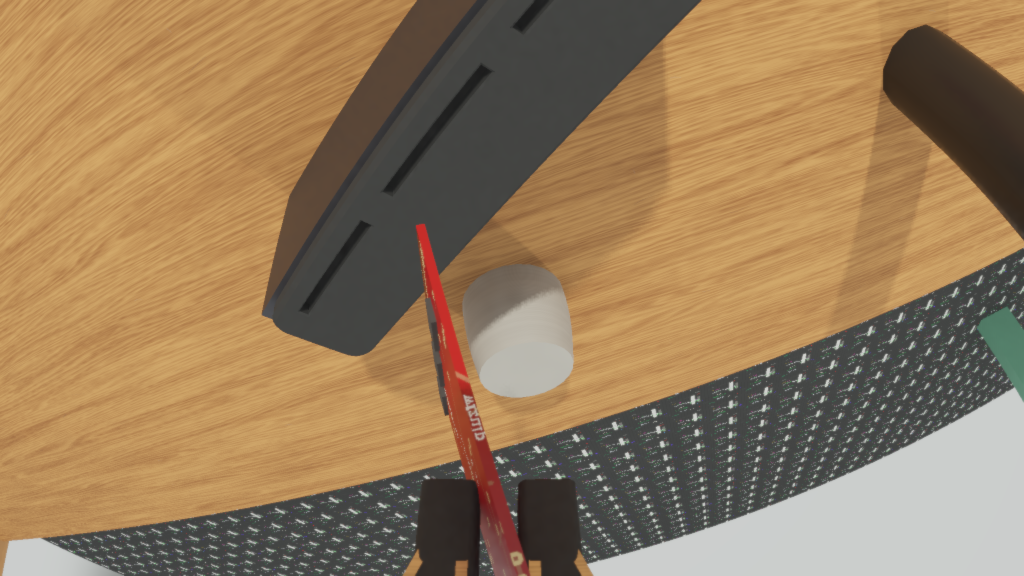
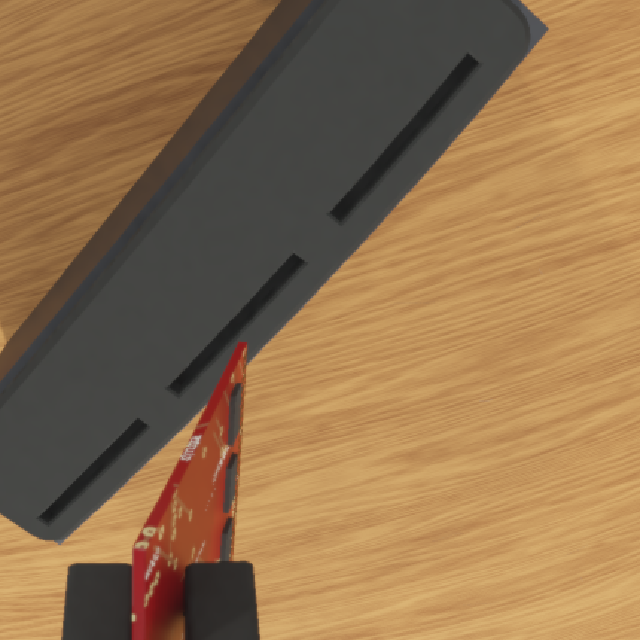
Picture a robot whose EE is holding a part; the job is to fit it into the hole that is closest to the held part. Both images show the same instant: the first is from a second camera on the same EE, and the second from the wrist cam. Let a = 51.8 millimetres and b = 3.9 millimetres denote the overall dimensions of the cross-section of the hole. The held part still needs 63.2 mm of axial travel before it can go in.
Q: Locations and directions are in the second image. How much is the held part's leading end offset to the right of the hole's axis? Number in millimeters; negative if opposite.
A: 3.0
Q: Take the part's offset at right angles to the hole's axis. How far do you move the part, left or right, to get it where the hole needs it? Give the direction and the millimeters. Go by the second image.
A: 3.0 mm left
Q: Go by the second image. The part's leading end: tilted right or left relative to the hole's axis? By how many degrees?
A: right, 9°
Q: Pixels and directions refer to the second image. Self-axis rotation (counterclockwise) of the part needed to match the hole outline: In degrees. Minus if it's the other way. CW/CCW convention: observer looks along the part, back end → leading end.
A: -38
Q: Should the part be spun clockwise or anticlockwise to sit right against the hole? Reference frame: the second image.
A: clockwise
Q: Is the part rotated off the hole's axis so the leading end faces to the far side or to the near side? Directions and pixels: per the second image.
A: far side
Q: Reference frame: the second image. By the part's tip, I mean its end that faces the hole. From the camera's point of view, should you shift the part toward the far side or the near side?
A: The far side
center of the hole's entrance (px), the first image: (433, 135)
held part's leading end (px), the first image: (430, 306)
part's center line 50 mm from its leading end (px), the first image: (495, 533)
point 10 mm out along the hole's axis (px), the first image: (434, 153)
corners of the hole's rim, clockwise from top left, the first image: (481, 65), (492, 72), (392, 197), (382, 192)
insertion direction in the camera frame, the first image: [-0.14, -0.72, 0.68]
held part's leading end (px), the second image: (236, 459)
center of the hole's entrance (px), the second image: (233, 328)
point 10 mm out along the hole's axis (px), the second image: (232, 346)
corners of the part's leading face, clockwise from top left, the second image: (238, 344), (247, 344), (233, 559), (225, 557)
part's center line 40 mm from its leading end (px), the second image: (183, 589)
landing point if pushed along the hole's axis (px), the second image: (246, 314)
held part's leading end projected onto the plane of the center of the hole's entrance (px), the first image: (423, 148)
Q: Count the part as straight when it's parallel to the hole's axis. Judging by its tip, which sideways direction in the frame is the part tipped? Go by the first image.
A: Left
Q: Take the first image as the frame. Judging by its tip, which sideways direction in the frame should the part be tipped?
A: Right
